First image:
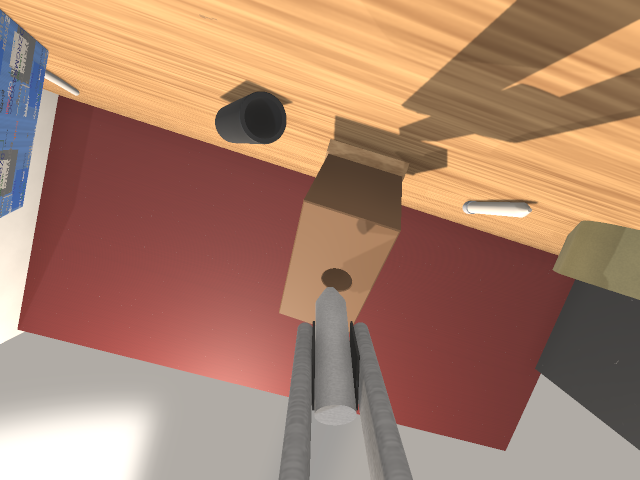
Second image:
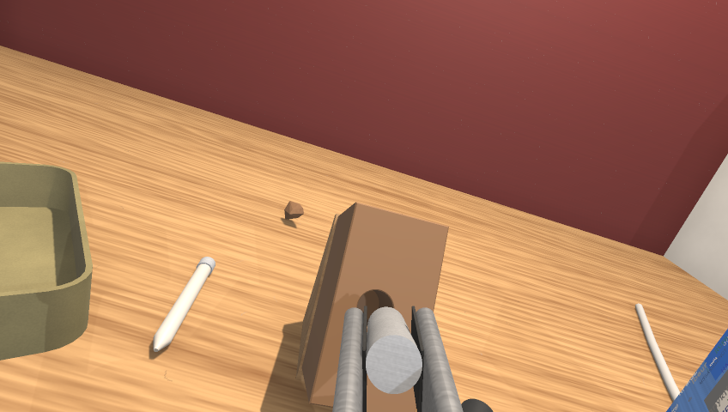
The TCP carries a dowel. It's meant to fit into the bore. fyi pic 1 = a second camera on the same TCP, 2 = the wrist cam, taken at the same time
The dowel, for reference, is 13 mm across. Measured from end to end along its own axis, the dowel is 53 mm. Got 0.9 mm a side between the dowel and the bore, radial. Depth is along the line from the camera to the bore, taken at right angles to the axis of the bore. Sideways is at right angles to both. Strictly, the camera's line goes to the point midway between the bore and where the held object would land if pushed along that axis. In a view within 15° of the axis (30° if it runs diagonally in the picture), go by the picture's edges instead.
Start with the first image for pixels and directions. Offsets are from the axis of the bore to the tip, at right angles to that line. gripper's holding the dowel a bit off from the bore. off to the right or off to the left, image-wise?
to the left
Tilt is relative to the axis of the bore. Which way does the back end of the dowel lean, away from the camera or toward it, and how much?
Toward the camera, 4 degrees.
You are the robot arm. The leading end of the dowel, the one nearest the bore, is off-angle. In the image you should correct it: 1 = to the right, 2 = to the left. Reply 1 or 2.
1
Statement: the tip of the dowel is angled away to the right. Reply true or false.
false
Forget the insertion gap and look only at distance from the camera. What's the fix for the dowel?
Move it away from the camera.
